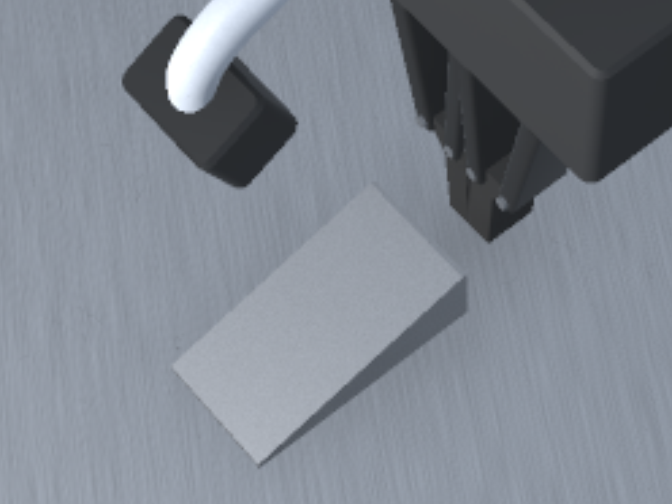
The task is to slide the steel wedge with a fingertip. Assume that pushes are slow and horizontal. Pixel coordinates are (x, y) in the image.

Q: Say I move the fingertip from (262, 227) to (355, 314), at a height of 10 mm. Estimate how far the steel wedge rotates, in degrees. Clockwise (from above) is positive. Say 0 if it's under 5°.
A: 0
